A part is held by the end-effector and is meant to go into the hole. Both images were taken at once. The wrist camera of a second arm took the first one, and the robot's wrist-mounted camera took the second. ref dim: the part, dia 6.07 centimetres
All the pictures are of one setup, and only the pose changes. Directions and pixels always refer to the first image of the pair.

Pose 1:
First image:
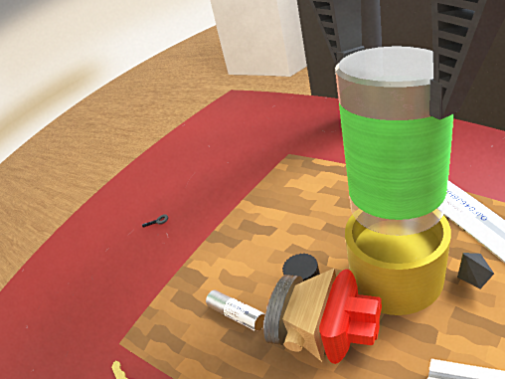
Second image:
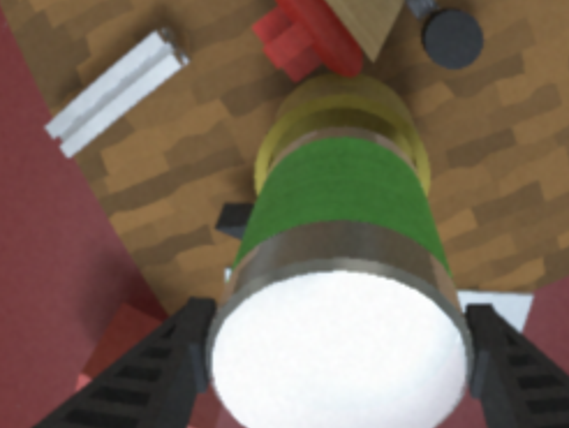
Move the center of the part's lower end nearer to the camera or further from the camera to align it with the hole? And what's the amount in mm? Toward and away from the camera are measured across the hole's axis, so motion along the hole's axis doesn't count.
nearer, 0.5 mm
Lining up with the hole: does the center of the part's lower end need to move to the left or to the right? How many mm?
0.0 mm

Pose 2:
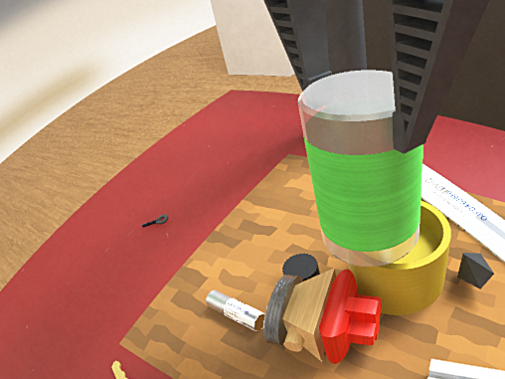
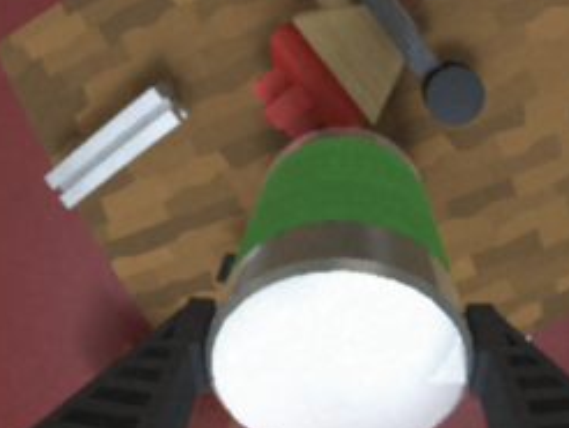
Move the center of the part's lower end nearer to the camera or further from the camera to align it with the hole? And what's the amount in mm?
further, 15.9 mm
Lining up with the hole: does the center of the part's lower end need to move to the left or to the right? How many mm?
right, 17.7 mm

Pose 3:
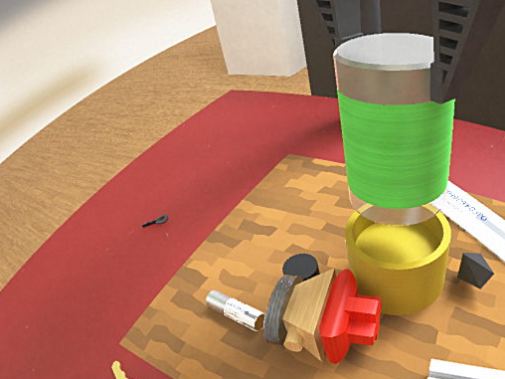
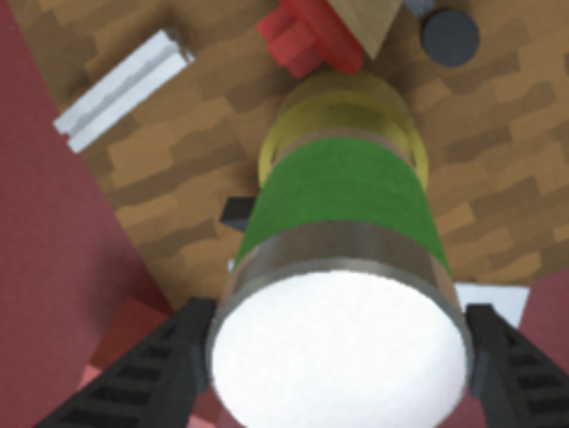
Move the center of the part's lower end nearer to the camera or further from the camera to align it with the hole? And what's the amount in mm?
0.0 mm
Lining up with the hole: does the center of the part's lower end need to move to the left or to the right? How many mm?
0.0 mm

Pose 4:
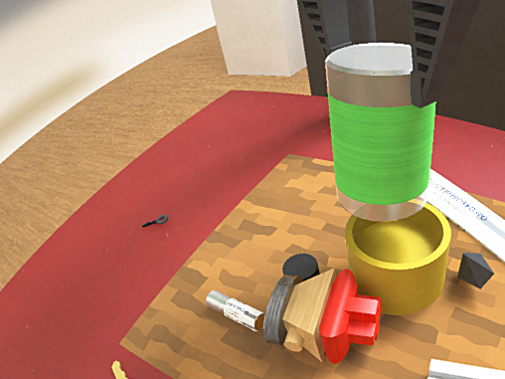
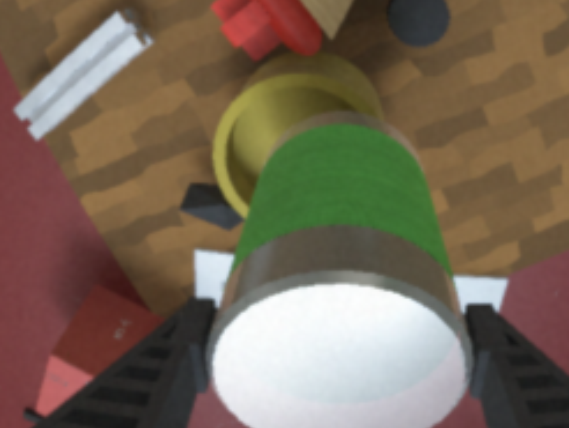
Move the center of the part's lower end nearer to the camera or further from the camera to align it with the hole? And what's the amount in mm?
nearer, 13.6 mm
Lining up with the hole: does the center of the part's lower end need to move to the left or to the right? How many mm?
right, 10.2 mm
